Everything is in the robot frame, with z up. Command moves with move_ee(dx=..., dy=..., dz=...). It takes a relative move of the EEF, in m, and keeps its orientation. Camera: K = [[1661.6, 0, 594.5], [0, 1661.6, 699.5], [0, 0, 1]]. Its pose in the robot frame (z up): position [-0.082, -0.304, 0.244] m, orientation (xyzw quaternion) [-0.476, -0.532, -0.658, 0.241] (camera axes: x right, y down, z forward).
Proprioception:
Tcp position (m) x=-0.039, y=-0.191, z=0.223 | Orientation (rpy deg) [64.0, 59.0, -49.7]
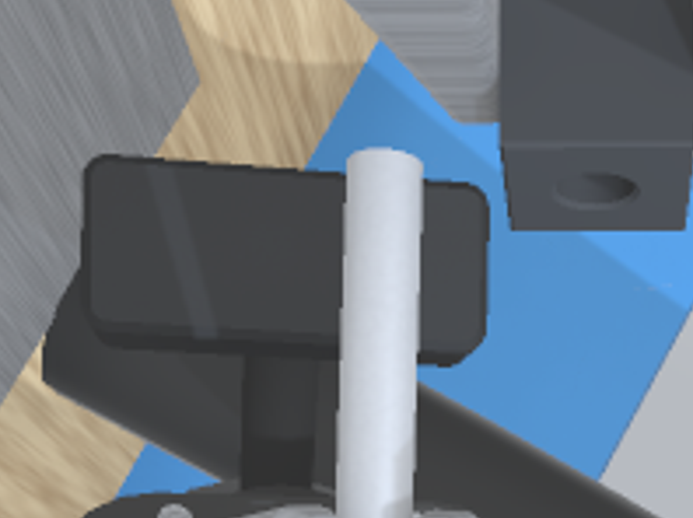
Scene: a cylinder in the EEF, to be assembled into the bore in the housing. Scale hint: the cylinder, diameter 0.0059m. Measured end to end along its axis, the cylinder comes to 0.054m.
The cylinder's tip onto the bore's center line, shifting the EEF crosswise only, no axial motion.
move_ee(dx=-0.002, dy=0.012, dz=0.015)
